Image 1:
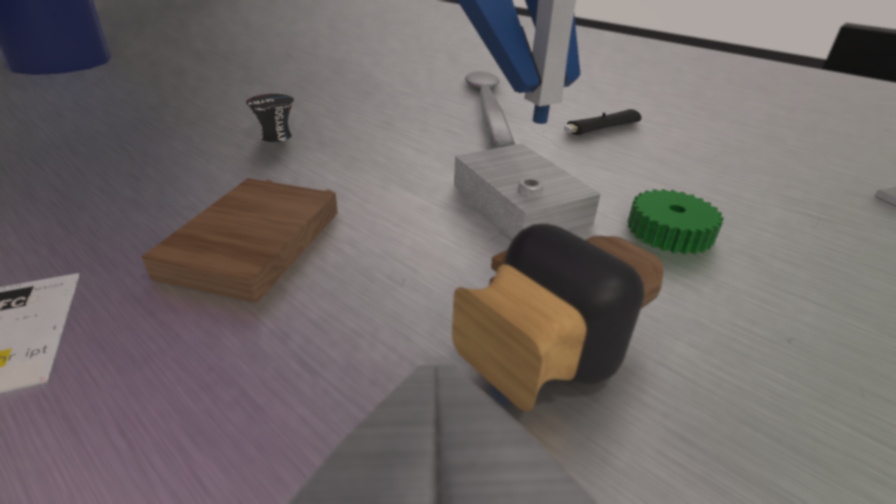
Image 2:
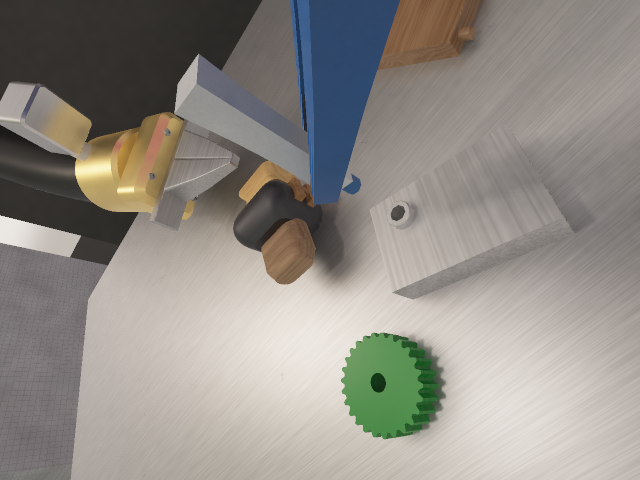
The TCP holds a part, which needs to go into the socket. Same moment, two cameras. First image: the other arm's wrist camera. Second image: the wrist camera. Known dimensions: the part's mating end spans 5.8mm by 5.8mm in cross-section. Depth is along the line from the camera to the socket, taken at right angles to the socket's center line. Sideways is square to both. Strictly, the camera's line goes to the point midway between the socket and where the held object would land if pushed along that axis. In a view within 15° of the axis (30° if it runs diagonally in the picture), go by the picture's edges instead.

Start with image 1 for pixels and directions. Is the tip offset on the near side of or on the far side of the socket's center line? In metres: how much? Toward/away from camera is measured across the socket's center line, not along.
0.0000 m
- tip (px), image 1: (539, 121)
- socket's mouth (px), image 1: (531, 182)
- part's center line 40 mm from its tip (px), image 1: (555, 11)
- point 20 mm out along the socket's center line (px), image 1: (537, 138)
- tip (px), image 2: (354, 186)
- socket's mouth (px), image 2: (397, 213)
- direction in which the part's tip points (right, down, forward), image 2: [0.69, 0.28, 0.66]
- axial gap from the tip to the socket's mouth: 0.0269 m
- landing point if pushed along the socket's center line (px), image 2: (397, 213)
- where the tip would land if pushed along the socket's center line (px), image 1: (531, 182)
